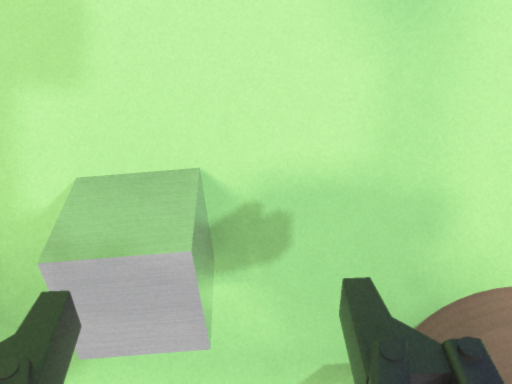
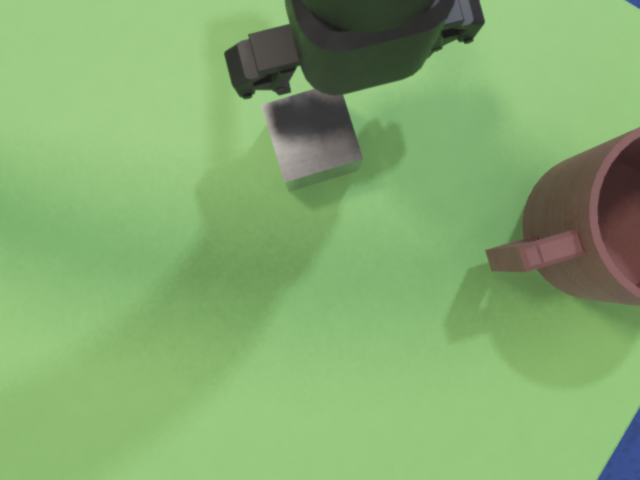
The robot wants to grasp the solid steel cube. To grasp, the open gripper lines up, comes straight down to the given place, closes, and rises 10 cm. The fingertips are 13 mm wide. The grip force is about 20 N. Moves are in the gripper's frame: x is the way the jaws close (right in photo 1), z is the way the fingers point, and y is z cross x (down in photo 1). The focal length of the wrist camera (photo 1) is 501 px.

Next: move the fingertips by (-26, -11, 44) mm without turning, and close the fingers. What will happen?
The fingers miss it, and close on air.

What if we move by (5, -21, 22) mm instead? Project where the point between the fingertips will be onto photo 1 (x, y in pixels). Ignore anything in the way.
(226, 177)

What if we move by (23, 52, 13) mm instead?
(294, 381)

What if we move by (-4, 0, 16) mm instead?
(197, 257)
